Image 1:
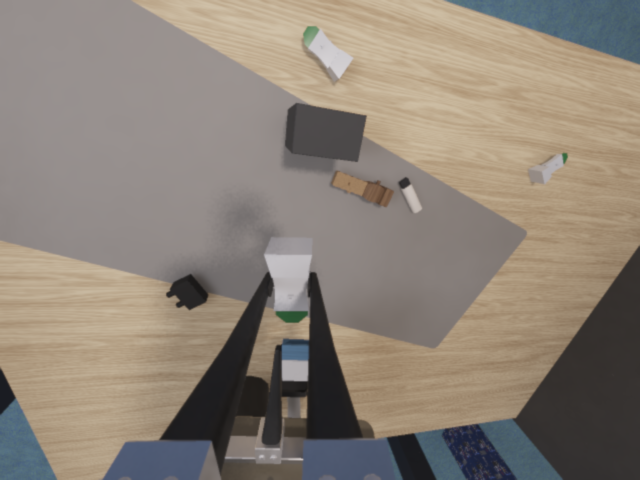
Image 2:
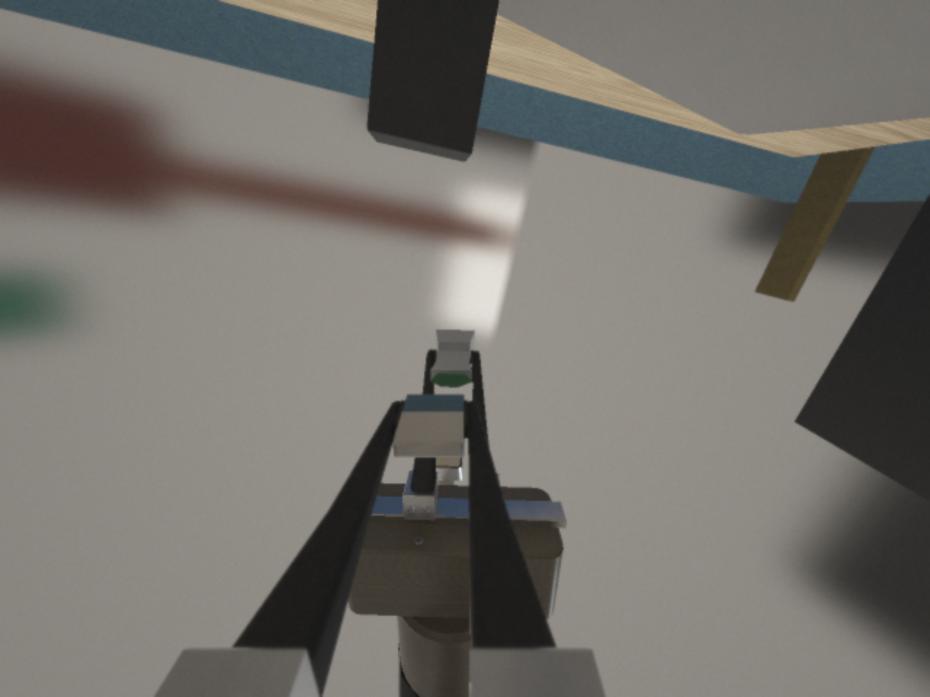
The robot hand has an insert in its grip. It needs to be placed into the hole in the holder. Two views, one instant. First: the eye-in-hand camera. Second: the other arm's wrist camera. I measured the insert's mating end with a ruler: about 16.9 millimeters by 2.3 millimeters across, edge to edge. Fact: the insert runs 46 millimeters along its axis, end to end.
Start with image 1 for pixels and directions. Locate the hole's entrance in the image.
(300, 342)
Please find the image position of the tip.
(292, 322)
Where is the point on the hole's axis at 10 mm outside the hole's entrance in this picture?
(300, 328)
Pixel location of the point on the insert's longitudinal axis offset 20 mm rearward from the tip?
(291, 291)
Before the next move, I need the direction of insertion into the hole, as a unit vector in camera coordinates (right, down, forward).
[-0.05, 0.92, 0.38]
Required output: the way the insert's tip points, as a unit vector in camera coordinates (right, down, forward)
[-0.02, 0.92, 0.40]
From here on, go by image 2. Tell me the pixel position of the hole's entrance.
(435, 400)
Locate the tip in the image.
(449, 386)
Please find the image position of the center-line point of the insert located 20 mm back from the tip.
(452, 366)
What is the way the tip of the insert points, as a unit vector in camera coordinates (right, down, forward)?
[-0.02, 0.36, -0.93]
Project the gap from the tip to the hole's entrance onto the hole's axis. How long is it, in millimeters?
17.1 mm
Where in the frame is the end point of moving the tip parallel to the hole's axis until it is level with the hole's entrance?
(448, 408)
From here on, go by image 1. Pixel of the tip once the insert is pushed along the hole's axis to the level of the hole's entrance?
(292, 346)
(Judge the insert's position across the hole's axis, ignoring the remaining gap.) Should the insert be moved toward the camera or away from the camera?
away from the camera
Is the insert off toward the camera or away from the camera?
toward the camera
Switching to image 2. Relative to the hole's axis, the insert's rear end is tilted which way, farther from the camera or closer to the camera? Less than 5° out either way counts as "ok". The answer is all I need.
ok
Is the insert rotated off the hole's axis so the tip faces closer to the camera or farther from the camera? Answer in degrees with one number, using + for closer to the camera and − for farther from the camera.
1
